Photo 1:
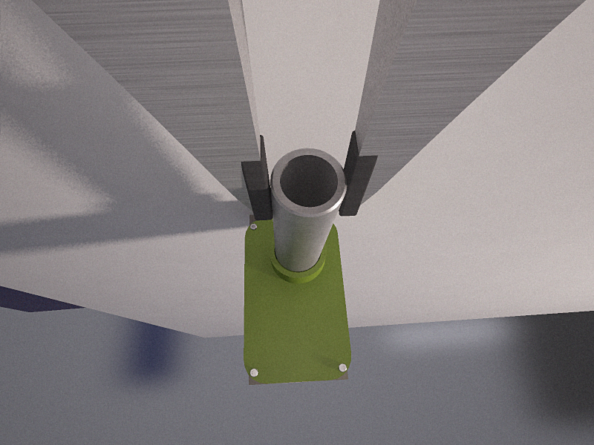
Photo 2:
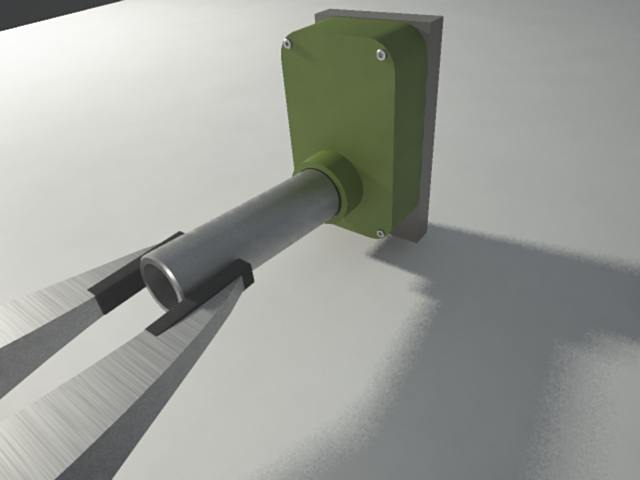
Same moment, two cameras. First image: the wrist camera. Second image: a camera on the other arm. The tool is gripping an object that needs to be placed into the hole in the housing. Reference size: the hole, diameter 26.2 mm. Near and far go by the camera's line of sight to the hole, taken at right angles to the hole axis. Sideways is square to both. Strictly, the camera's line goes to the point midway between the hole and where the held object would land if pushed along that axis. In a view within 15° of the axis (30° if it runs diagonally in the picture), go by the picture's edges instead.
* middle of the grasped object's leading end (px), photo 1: (297, 248)
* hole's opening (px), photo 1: (297, 249)
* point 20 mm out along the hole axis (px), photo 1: (297, 236)
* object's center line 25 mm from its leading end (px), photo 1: (300, 235)
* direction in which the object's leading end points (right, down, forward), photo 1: [-0.03, 0.35, 0.94]
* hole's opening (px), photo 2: (318, 193)
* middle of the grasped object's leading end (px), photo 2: (316, 195)
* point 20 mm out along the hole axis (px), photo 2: (291, 214)
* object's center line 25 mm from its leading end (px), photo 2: (279, 217)
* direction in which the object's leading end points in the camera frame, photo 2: [0.63, -0.44, 0.64]
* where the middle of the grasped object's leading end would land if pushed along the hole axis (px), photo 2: (318, 193)
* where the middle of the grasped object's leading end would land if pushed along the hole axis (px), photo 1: (297, 249)
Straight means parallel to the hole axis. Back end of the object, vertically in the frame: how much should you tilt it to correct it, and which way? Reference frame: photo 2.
4°, down
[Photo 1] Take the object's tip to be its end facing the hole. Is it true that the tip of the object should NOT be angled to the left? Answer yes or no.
yes
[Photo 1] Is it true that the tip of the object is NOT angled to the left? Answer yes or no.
no
